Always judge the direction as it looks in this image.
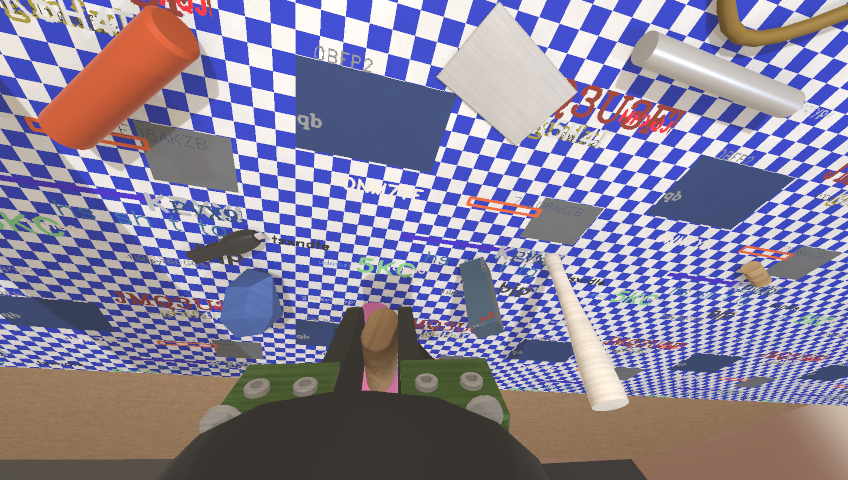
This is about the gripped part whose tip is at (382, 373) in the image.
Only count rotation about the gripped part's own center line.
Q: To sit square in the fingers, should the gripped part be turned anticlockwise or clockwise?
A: anticlockwise

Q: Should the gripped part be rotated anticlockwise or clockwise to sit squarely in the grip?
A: anticlockwise
